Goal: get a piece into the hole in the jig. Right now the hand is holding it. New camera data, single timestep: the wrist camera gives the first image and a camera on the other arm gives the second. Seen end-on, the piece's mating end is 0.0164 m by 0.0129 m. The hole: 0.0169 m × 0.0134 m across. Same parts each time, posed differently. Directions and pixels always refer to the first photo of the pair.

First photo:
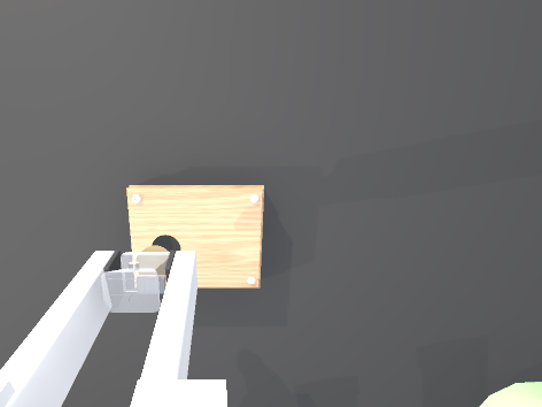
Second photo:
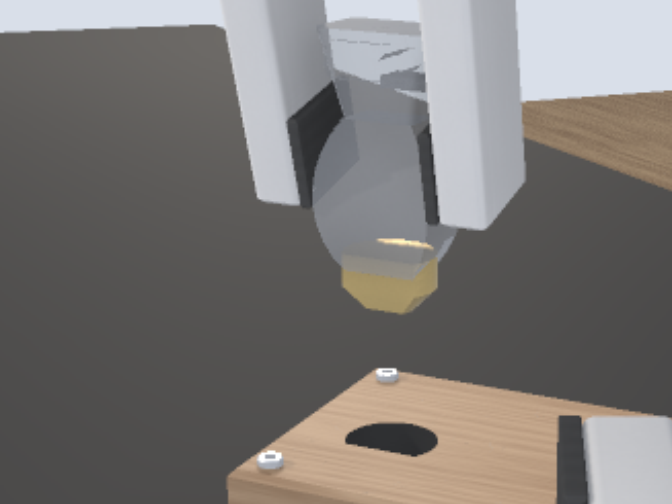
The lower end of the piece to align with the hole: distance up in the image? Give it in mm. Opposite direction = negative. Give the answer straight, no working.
0.0

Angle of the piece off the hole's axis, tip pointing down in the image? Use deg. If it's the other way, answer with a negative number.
0

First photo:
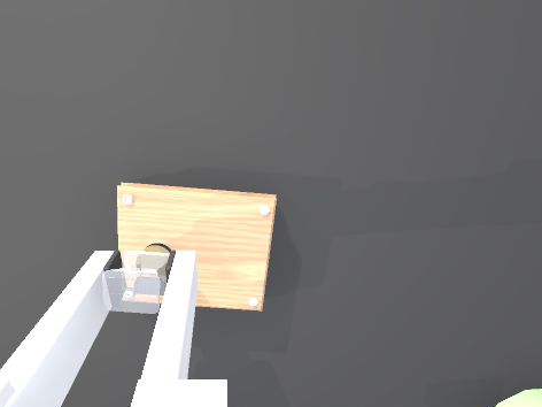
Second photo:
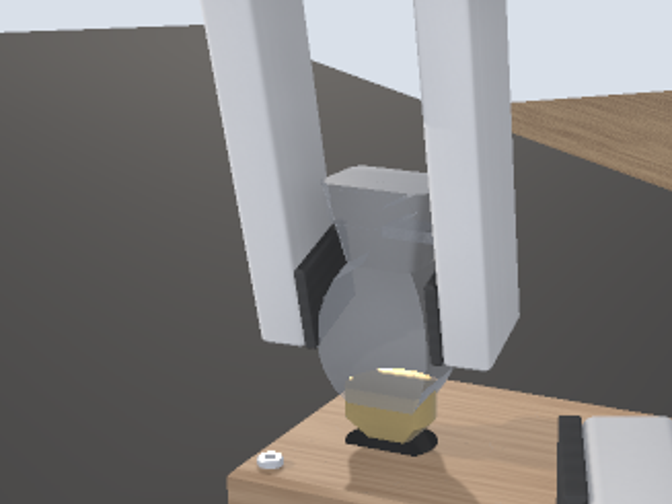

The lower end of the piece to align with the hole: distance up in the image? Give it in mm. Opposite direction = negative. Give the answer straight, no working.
-0.1

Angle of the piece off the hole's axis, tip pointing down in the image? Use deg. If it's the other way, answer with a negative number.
0

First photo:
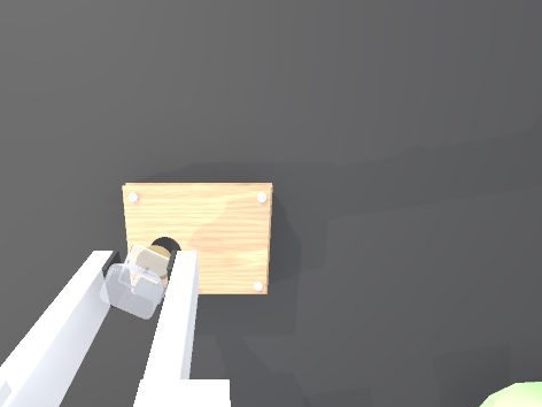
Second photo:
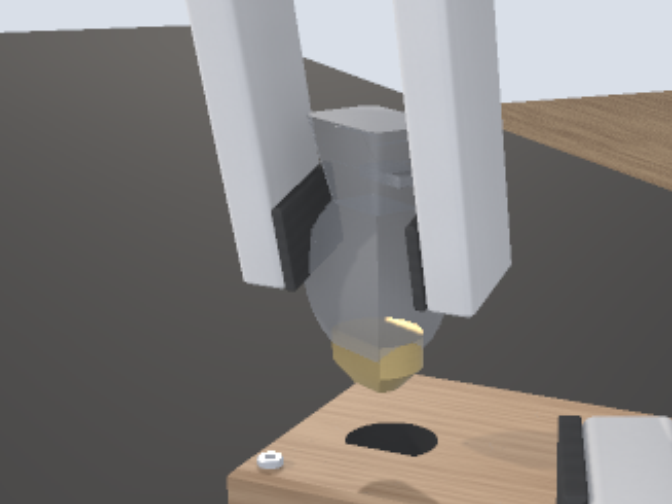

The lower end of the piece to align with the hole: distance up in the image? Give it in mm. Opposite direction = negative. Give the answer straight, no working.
+1.3

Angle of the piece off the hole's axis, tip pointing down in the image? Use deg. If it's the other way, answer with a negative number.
0
